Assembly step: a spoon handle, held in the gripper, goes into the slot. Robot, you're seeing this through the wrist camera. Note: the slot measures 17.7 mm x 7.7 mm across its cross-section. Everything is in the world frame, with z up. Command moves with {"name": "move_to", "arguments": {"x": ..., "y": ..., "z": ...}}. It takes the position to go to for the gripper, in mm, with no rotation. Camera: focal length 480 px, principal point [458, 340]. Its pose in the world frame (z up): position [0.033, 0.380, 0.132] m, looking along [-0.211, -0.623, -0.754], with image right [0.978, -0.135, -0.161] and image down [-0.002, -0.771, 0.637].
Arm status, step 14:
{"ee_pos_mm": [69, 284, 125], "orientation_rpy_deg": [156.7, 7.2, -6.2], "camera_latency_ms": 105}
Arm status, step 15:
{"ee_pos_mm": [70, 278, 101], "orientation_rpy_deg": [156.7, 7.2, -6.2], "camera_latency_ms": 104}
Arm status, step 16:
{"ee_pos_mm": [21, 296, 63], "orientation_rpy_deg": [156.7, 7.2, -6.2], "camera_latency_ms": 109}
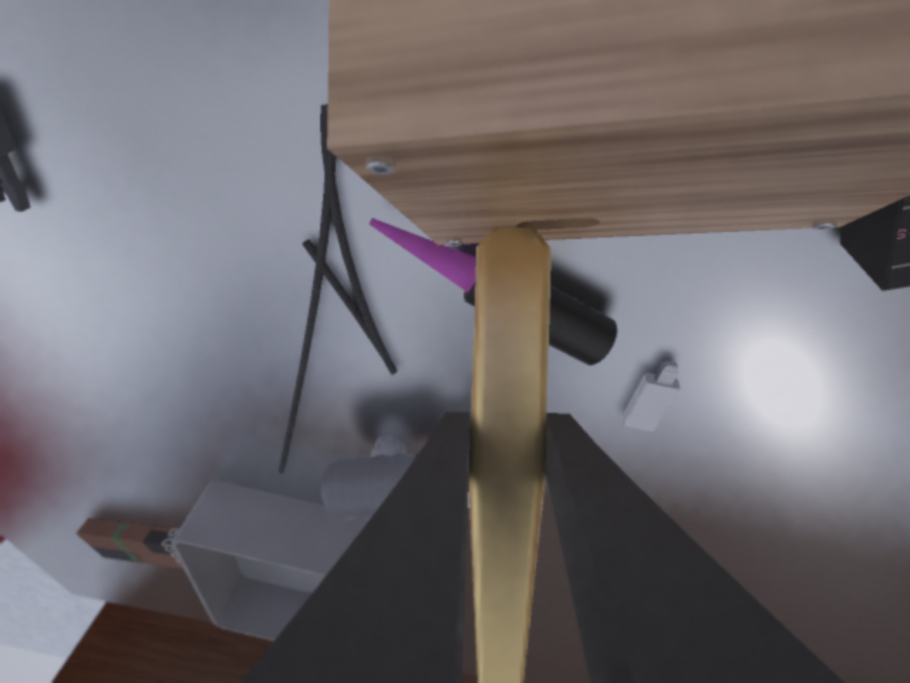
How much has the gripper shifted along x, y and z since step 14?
[-48, 12, -62]
